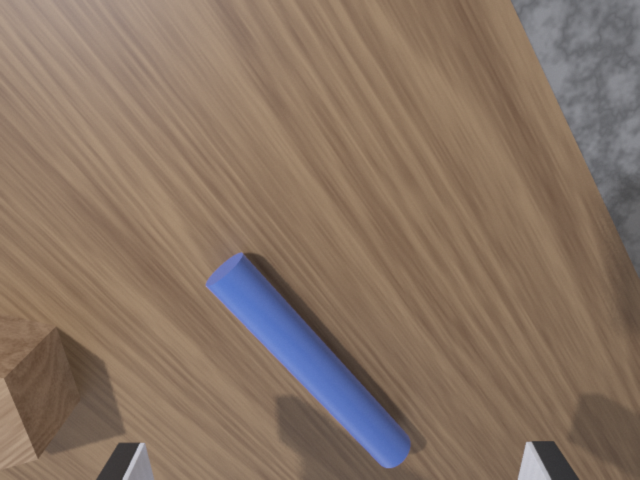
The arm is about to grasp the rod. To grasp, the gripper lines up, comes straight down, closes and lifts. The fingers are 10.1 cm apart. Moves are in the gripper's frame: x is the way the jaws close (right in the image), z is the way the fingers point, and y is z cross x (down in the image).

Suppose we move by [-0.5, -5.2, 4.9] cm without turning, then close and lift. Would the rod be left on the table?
Yes

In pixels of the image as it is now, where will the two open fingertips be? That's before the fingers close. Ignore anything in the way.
[166, 231] and [470, 226]
